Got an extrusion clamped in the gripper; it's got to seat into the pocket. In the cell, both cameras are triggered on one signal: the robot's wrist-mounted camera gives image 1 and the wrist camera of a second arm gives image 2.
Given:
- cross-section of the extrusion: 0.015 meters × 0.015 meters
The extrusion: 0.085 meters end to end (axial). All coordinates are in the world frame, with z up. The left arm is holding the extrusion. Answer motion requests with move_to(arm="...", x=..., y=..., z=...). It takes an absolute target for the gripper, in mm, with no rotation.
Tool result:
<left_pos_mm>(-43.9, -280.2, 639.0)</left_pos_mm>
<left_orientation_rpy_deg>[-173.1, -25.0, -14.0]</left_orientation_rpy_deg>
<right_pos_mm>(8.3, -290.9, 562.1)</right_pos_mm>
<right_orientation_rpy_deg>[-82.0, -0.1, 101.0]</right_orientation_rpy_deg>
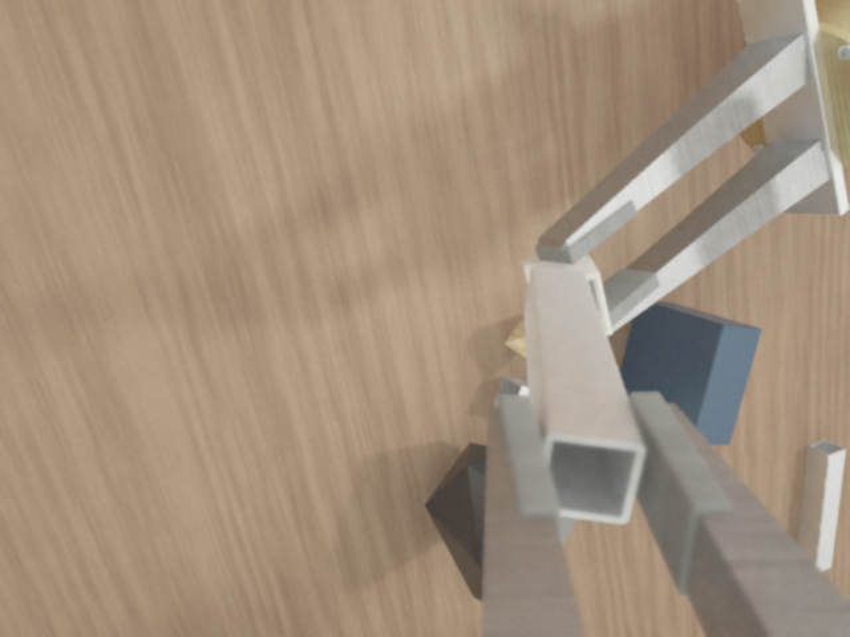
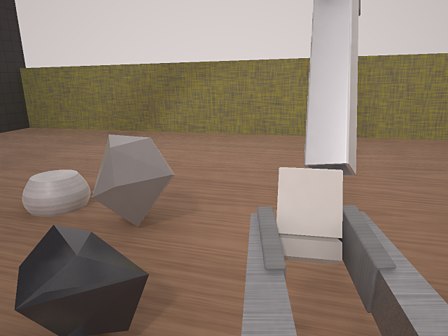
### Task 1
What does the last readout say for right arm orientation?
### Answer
[-82.0, -0.1, 101.0]
